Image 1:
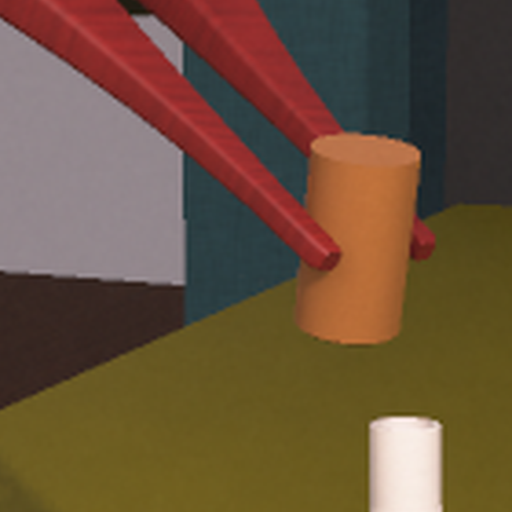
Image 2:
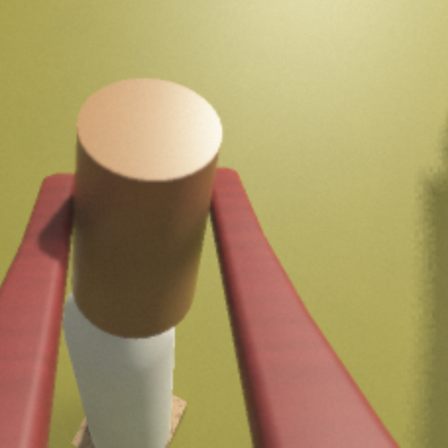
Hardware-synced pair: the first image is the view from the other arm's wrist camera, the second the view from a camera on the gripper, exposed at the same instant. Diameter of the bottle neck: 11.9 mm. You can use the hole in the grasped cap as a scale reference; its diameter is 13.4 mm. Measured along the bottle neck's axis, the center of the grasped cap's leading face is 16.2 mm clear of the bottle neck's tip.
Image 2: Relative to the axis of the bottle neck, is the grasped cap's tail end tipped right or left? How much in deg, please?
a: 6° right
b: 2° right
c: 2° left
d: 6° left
a
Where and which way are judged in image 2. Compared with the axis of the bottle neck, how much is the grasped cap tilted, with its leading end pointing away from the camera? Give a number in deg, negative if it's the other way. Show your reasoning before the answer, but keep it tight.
Leading end at (133, 283)
30 mm back along its center line: (148, 132)
If it were straight, that would be at (127, 186)
The difference has a component of 56.1 px away from the camera
At about 7.36 px/mm, that's 56.1 / 7.36 = 7.6 mm
Its tail end leans asin(7.6 / 30) = 15° that way, so its leading end points towards the camera
Final answer: -15
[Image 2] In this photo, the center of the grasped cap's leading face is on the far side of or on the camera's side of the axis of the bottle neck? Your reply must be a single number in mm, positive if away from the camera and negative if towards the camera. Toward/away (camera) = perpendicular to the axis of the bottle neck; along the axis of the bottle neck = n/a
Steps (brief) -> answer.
Image 2: leading end at (133, 283), bottle neck at (113, 261)
Image 1: leading end at (346, 324), bottle neck at (404, 423)
Let g be the gap along the axis, d the offset away from image 2's camera, and s the offset to the right in image 2
s ≈ 2.8 mm
In image 2 it looks -3.4 mm out along the axis: 0.38 g + 0.92 d - 0.02 s = -3.4
In image 1 it looks 16.8 mm out along the axis: 0.98 g - 0.12 d - 0.15 s = 16.8
Solving: g = 16.3 mm, d = -10.4 mm
Final answer: -10.4
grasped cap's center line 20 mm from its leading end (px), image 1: (358, 214)
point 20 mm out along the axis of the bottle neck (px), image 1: (403, 305)
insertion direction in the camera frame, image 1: [0.02, 1.00, 0.09]
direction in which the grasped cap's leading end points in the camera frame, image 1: [-0.05, 0.94, 0.35]
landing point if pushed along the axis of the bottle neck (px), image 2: (135, 321)
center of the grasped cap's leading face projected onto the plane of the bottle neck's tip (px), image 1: (347, 418)
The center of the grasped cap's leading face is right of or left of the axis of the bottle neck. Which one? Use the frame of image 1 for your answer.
left
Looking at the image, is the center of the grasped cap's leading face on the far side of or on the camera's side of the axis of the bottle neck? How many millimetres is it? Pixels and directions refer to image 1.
far side, 4.6 mm
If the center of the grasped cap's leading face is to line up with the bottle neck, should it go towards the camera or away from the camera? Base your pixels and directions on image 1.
towards
